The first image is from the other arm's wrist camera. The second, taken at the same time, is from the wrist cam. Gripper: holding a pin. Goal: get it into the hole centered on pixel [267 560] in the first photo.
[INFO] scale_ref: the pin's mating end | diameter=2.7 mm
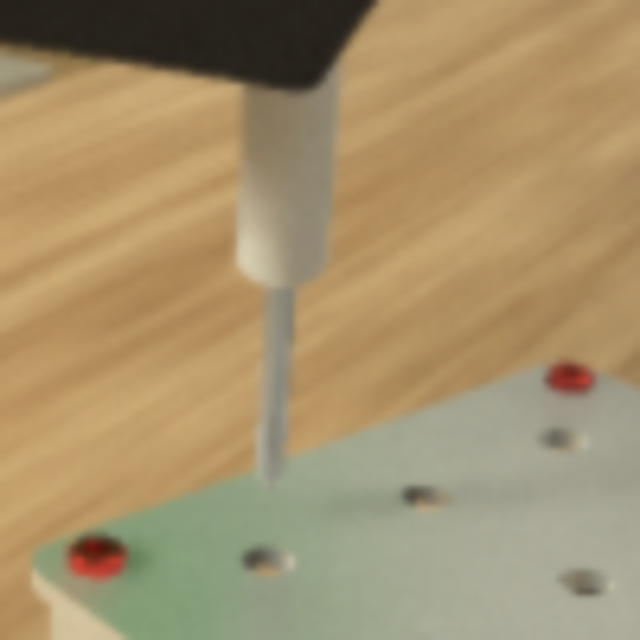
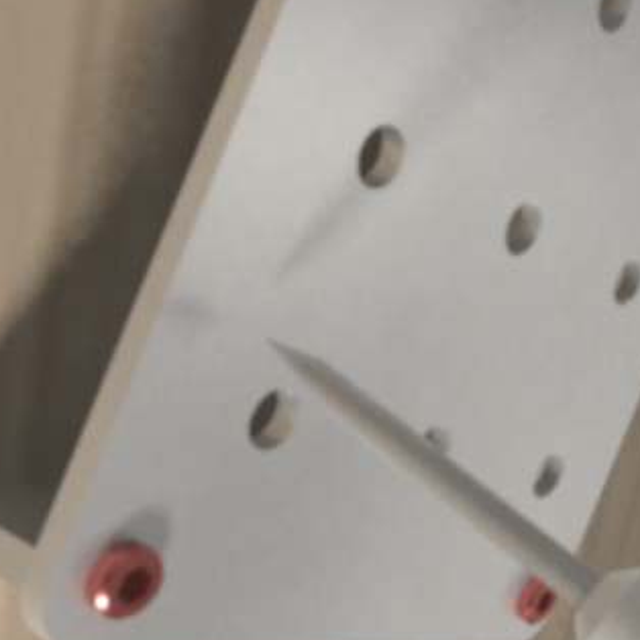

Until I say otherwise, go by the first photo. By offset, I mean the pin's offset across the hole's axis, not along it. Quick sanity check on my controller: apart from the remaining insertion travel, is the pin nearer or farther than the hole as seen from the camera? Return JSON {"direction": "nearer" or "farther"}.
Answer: {"direction": "farther"}

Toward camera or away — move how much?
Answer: 8.7 mm toward the camera.

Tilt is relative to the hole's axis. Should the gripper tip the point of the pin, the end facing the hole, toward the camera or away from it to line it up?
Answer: Toward the camera
